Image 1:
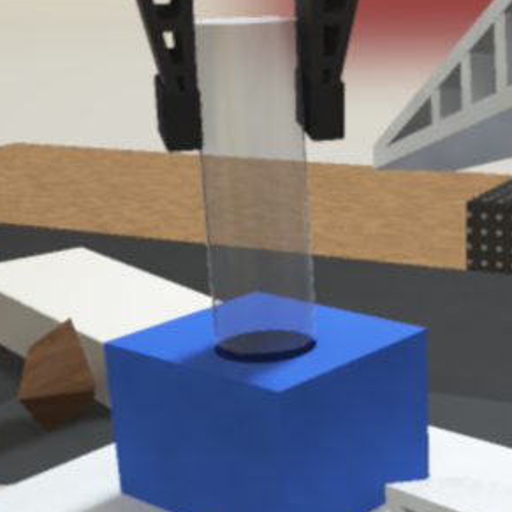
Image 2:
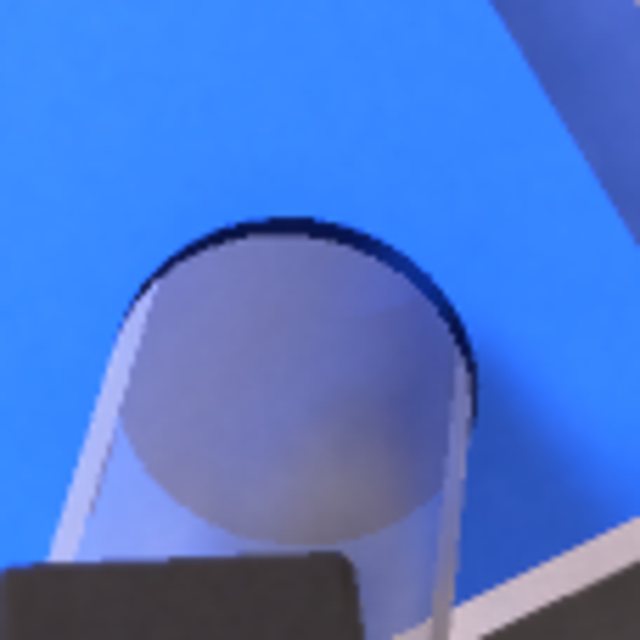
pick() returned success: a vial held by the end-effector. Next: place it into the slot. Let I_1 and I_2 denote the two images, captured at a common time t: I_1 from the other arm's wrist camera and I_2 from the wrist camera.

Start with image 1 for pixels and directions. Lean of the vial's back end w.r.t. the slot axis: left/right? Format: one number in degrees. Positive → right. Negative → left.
0
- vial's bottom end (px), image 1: [266, 339]
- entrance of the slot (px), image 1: [265, 346]
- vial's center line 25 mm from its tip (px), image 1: [260, 253]
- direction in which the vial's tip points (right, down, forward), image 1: [0.02, 0.95, 0.31]
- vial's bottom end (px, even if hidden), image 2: [289, 399]
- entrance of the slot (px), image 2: [293, 390]
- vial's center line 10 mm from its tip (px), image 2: [276, 467]
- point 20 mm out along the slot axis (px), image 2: [267, 530]
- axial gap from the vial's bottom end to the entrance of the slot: 1.8 mm
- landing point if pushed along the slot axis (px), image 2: [291, 388]
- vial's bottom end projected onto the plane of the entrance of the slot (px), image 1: [266, 345]
